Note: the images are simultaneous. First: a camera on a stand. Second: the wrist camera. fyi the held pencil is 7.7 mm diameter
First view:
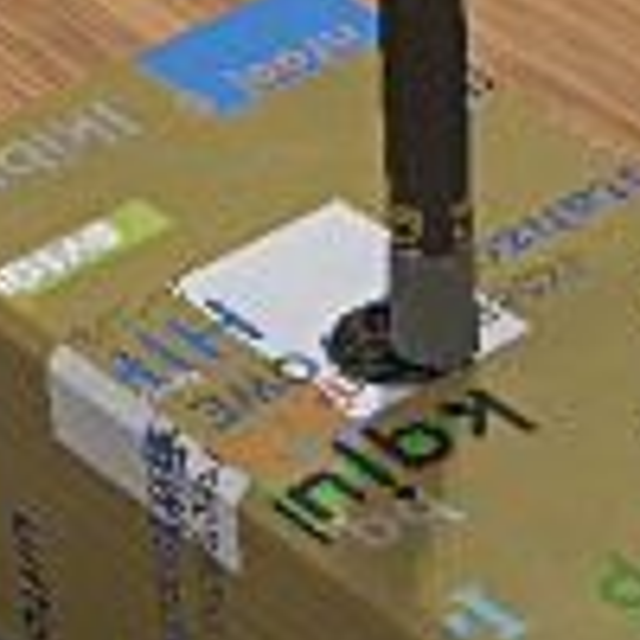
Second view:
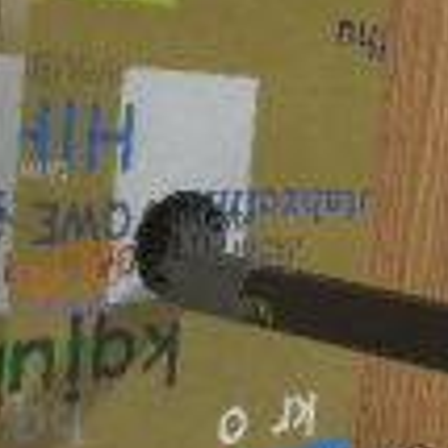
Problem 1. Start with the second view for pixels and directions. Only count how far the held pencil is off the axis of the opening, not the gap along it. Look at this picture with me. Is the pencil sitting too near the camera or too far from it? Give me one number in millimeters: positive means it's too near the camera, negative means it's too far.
-1 mm
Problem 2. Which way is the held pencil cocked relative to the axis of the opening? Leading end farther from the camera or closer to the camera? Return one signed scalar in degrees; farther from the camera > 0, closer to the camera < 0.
0
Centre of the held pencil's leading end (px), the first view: [435, 348]
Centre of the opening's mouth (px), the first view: [403, 341]
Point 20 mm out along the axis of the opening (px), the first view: [394, 147]
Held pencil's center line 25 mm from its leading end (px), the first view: [425, 102]
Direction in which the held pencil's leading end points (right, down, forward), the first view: [0.05, 0.70, 0.71]
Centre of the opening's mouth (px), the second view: [182, 245]
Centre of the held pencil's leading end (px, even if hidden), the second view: [189, 277]
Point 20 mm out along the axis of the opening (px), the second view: [307, 273]
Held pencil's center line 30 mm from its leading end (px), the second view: [383, 322]
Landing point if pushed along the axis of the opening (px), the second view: [183, 276]
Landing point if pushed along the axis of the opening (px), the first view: [435, 357]
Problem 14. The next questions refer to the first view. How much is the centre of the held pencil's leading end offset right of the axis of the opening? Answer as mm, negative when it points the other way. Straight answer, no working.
3
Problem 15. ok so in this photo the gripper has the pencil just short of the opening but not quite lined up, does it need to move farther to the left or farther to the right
farther to the left
